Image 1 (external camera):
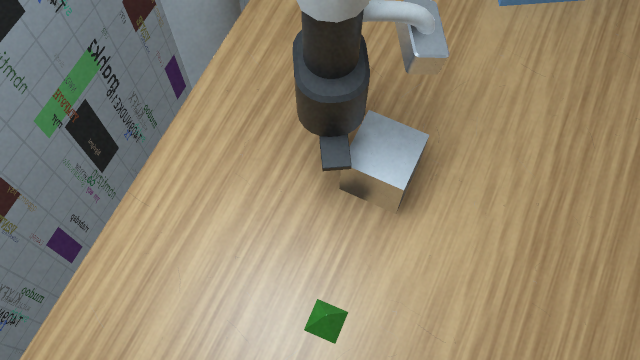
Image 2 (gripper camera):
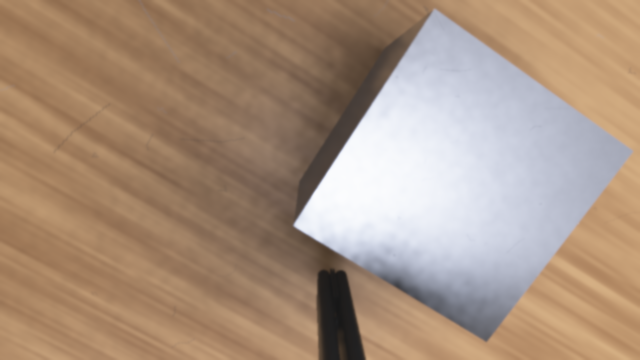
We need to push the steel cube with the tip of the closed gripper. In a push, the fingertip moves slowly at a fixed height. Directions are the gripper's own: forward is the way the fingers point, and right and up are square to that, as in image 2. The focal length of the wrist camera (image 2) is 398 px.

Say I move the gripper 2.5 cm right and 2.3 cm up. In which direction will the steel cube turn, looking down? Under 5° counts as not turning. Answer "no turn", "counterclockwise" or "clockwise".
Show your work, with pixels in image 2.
The push goes from (331, 288) to (405, 228).
In image 2, it goes mostly right.
The center of mass is at (426, 169). Projected to the push's height, it's at (413, 162).
The push's line passes below the center of mass.
Pushing right, below the center of mass, turns it counterclockwise.
Answer: counterclockwise
